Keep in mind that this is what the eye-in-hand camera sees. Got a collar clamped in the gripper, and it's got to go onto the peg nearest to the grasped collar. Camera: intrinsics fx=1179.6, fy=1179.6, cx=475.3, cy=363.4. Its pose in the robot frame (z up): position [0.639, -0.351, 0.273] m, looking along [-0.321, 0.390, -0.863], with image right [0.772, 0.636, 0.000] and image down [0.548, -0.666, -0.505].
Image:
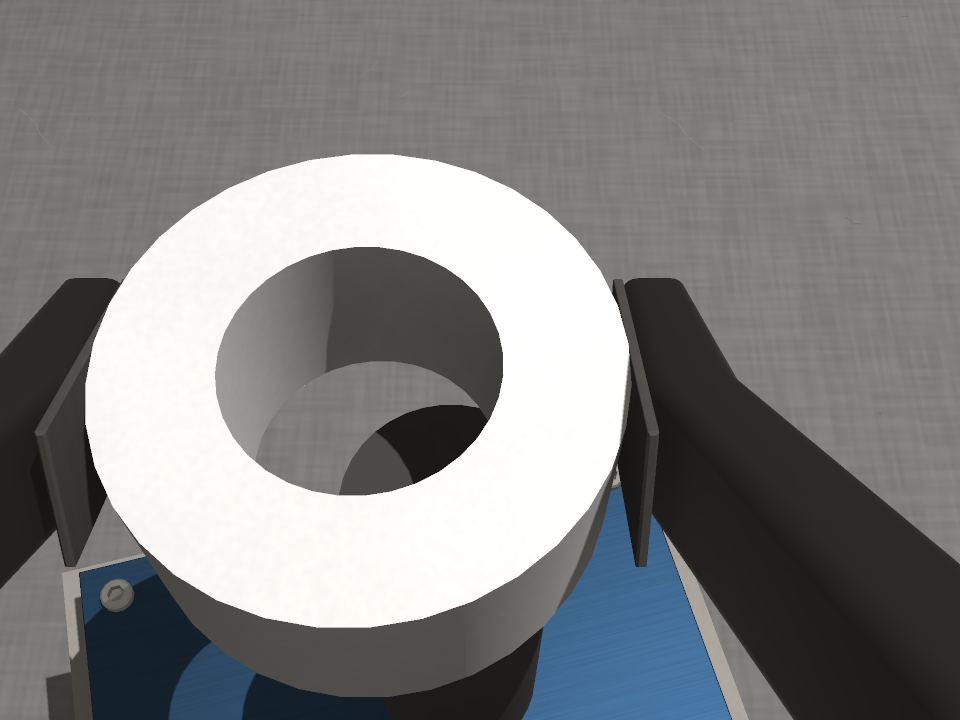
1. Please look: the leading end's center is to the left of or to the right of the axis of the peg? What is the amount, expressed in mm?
Left, 6.8 mm
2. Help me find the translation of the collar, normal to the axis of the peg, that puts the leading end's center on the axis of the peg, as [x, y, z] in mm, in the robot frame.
[5.8, 3.8, 0.0]
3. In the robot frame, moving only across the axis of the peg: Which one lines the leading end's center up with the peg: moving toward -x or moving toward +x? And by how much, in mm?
+x, 5.8 mm
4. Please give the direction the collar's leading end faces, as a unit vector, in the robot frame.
[0.00, 0.00, -1.00]
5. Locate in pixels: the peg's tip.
(449,502)
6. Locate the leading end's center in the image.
(376,466)
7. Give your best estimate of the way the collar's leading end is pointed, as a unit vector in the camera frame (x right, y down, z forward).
[0.00, 0.51, 0.86]
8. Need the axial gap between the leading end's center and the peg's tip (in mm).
6.8 mm
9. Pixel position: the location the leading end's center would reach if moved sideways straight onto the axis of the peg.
(448,474)
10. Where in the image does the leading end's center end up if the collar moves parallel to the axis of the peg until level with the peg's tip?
(381,495)
